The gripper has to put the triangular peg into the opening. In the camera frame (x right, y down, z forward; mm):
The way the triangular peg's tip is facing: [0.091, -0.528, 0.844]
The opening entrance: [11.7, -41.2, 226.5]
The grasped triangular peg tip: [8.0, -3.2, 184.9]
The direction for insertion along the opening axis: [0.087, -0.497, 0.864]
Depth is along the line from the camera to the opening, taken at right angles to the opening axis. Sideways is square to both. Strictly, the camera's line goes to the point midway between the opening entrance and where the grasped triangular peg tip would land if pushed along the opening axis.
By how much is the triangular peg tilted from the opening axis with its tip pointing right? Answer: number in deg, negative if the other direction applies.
0

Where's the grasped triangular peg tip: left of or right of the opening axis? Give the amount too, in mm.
2 mm right

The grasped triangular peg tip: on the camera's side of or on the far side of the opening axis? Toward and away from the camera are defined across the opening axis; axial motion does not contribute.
Far side

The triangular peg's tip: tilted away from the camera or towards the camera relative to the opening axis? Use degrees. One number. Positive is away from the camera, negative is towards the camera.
-2
